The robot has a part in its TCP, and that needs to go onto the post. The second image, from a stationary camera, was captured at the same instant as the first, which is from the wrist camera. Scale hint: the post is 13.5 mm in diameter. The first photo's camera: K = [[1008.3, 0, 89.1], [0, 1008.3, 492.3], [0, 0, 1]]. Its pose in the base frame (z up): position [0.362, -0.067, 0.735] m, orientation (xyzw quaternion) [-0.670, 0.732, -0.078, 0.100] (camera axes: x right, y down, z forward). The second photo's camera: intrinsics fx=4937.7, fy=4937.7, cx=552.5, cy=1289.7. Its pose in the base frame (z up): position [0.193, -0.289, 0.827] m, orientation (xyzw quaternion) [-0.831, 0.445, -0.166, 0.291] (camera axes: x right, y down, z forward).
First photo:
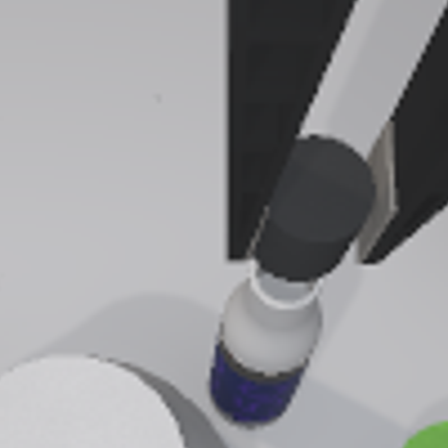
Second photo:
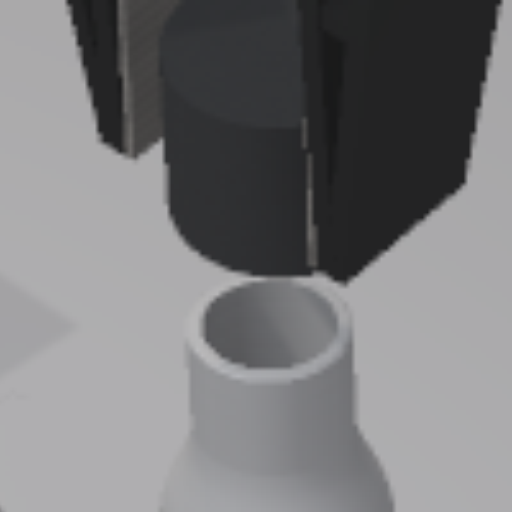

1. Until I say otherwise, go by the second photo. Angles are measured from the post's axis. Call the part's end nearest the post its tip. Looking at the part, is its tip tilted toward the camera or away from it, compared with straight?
away
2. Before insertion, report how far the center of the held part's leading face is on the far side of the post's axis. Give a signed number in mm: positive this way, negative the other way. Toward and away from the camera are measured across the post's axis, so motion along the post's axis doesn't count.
1.4
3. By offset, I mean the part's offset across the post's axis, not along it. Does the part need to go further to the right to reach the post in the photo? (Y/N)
N
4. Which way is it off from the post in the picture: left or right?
Right
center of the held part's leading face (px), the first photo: [296, 233]
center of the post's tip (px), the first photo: [287, 273]
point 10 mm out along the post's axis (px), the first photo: [295, 247]
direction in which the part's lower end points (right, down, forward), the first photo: [-0.01, 0.19, 0.98]
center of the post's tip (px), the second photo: [269, 324]
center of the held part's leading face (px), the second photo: [281, 201]
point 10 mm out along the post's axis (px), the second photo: [266, 225]
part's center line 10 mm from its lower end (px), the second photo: [278, 104]
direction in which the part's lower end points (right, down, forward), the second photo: [-0.02, 0.57, 0.82]
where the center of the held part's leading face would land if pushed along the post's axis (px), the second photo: [285, 312]
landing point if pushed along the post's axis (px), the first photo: [286, 264]
